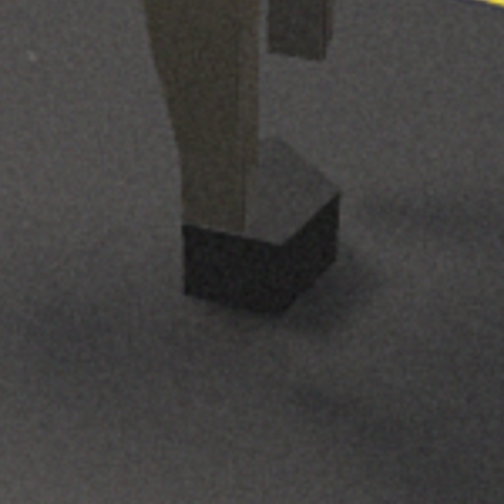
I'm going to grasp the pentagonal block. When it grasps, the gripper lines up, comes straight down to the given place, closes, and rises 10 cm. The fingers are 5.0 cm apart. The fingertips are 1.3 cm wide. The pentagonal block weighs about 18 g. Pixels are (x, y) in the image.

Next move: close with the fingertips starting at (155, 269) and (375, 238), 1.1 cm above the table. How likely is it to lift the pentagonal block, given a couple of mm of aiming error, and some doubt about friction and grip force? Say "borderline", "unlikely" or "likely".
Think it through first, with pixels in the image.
Way in: clear.
The fingers overlap it by 1.1 cm from their tips.
Width at the pads: 3.5 cm
Once gripped, the pads press on it about 20° from head-on.
Weight: about 18 g
Center of mass: (252, 225), 1.0 cm horizontally from the middle of where it's gripped
The pads can hold that.
Answer: likely
